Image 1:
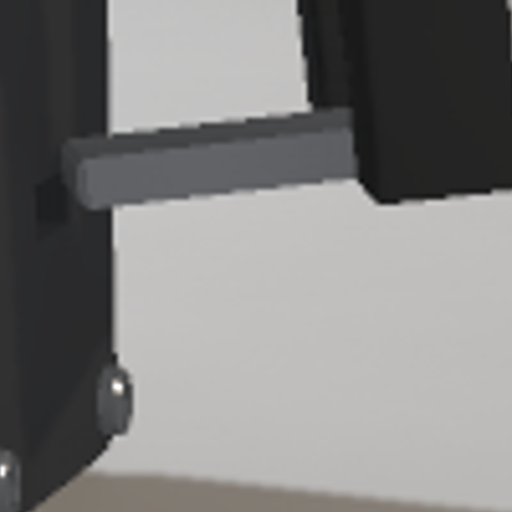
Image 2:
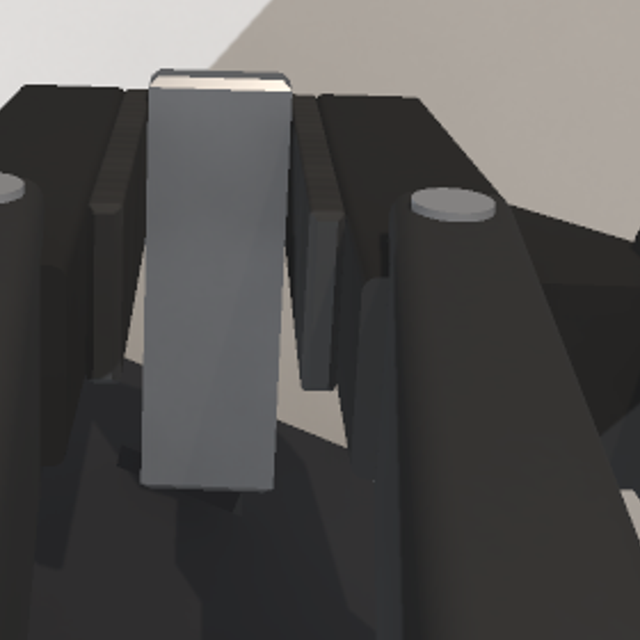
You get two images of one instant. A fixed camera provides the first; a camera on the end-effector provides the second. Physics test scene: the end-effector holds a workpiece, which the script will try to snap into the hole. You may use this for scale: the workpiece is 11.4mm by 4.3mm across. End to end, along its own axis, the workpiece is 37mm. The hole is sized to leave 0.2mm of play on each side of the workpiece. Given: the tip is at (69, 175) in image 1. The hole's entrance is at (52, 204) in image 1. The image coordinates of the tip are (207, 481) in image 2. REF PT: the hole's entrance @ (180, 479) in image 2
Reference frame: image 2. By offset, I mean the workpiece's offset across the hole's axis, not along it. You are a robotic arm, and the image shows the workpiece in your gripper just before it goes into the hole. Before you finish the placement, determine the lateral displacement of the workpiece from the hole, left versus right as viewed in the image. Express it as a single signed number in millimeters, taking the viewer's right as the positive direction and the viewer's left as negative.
+2 mm
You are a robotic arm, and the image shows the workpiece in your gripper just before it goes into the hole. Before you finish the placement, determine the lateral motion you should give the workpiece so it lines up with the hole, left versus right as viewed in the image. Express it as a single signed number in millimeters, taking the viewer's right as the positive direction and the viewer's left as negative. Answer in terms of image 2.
-2 mm
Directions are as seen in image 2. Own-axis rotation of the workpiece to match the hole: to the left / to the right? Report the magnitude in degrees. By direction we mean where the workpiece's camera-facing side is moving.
Left, 2°
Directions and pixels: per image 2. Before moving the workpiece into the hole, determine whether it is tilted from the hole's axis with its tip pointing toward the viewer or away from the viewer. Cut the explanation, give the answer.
Away
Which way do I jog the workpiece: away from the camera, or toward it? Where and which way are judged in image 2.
away
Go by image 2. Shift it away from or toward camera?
Away
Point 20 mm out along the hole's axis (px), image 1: (289, 209)
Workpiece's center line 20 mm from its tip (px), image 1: (308, 147)
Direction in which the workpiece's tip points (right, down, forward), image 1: [-0.99, 0.12, 0.05]
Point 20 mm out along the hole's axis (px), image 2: (266, 283)
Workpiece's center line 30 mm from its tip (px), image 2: (218, 154)
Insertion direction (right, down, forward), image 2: [-0.38, 0.91, 0.18]
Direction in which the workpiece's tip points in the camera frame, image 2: [-0.03, 0.96, 0.26]
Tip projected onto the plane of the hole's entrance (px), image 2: (198, 501)
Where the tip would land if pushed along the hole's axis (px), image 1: (46, 174)
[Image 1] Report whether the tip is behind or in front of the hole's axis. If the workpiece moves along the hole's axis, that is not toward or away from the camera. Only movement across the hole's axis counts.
In front
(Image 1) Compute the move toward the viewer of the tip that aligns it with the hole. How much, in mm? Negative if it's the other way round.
-2
